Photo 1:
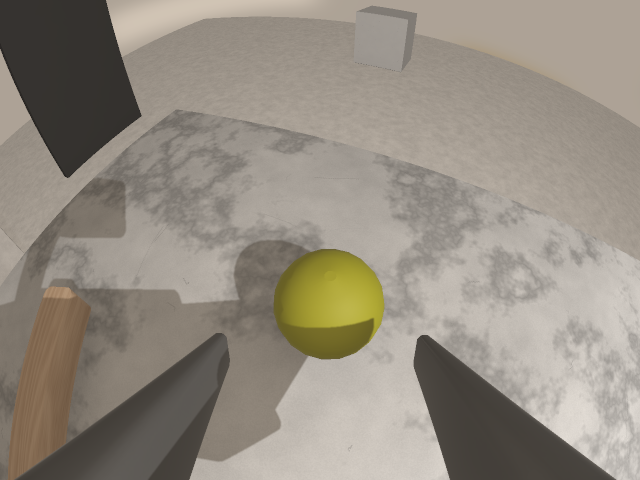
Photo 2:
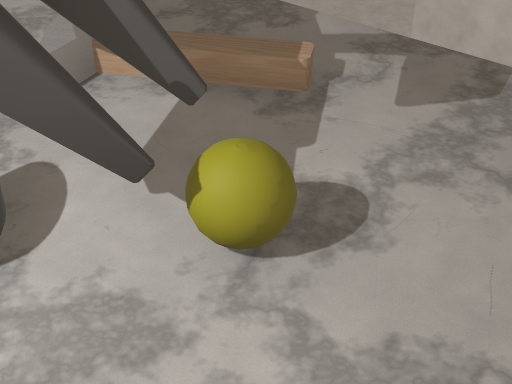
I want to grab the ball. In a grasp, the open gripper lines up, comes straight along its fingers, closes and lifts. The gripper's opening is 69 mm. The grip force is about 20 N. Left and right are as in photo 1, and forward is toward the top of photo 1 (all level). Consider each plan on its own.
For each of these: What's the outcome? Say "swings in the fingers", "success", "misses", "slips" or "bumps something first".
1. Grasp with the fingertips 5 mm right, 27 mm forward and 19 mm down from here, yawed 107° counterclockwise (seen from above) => success
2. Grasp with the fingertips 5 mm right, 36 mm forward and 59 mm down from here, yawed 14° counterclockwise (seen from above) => bumps something first
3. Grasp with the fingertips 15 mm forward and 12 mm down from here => slips
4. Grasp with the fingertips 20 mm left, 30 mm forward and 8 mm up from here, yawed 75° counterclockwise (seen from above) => misses
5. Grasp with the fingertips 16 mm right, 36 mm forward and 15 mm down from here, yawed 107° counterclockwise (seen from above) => slips
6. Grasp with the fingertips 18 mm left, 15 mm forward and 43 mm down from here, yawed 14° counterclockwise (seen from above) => bumps something first
